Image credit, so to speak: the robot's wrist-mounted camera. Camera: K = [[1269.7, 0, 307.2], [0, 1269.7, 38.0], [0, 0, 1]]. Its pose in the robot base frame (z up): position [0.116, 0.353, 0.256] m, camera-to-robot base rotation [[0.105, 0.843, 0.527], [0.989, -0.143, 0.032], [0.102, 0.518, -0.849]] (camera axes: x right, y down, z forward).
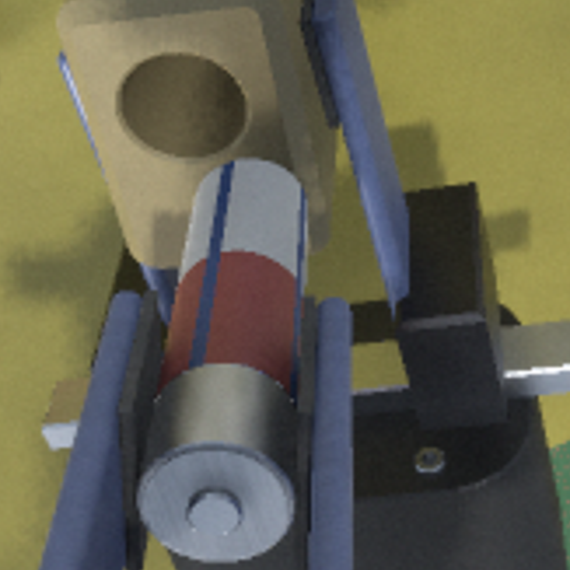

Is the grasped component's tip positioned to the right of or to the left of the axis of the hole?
Right
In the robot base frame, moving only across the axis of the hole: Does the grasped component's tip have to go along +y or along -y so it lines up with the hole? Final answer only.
-y
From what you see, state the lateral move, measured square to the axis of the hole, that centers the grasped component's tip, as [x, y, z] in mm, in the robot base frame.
[-12.1, -7.4, -1.3]
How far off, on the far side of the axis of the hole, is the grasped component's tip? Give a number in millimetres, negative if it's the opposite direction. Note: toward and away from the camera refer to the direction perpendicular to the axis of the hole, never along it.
9
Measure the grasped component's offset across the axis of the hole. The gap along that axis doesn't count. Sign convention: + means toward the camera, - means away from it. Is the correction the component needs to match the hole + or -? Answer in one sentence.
The correction is +.
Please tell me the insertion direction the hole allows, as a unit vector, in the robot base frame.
[0.00, 0.17, -0.99]
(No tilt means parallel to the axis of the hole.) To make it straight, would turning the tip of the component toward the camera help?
Yes
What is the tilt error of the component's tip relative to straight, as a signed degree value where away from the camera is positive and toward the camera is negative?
+8.3°
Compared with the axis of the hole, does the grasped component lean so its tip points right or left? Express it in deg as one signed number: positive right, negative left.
-0.8
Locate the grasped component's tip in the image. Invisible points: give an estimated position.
(251, 206)
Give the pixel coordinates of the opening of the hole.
(182, 109)
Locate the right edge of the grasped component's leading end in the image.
(307, 217)
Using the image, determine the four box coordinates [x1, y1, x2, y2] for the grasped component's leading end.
[194, 157, 307, 254]
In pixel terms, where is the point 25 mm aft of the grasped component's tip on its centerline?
(236, 331)
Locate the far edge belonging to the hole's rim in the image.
(173, 159)
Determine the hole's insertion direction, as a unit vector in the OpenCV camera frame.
[0.07, -0.53, 0.84]
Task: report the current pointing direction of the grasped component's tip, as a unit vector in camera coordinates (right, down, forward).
[0.02, -0.41, 0.91]
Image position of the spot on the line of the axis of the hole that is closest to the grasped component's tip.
(177, 131)
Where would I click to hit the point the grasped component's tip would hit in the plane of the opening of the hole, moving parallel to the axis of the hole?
(255, 183)
